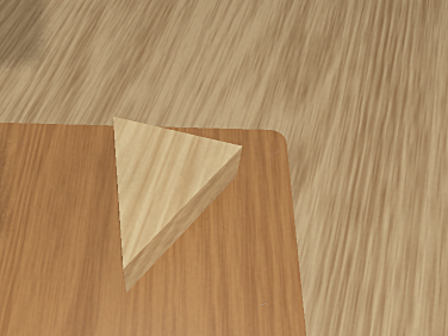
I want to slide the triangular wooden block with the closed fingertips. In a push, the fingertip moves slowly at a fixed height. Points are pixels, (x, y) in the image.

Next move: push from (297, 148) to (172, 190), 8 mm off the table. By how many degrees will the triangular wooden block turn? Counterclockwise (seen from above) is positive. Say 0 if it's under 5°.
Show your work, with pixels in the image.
In the image, it goes mostly left.
The center of mass is at (160, 187). Projected to the push's height, it's at (160, 192).
The push's line passes through the center of mass.
Pushing left, through the center of mass, slides it with almost no turn.
Answer: 0
